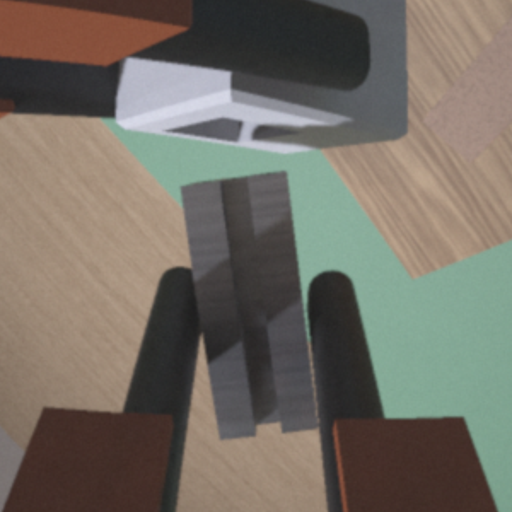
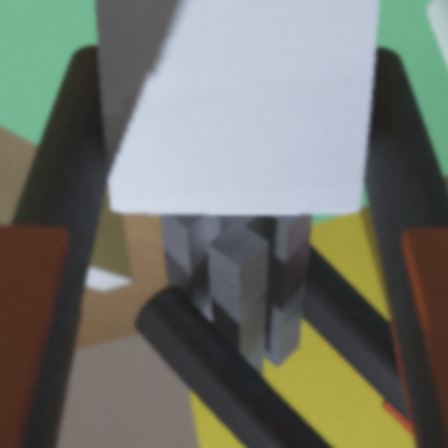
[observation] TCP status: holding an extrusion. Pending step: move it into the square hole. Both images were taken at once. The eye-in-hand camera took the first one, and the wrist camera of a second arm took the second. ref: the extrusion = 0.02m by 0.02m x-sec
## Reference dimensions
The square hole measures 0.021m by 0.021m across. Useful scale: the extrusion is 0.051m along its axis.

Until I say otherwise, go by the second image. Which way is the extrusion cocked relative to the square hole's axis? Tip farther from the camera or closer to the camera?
closer
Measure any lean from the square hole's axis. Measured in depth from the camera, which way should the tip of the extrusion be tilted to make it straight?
Away from the camera
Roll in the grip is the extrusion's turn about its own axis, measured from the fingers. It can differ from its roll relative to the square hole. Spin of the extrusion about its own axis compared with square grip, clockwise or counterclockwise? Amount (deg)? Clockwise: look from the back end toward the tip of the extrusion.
counterclockwise, 1°
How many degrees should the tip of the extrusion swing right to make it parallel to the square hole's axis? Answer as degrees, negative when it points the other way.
0
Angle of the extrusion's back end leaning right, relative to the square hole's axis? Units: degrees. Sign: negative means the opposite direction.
0
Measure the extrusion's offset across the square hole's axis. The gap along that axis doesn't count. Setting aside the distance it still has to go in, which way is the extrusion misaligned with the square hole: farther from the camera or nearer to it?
Nearer
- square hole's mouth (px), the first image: (231, 131)
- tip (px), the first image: (236, 177)
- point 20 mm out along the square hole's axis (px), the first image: (228, 227)
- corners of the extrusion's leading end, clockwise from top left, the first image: (180, 186), (193, 182), (284, 170), (287, 172)
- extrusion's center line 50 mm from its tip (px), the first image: (268, 410)
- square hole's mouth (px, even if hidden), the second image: (214, 155)
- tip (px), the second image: (236, 205)
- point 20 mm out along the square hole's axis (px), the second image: (216, 242)
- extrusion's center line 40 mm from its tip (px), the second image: (237, 324)
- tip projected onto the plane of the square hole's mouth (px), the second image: (236, 159)
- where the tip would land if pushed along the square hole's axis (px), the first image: (238, 128)
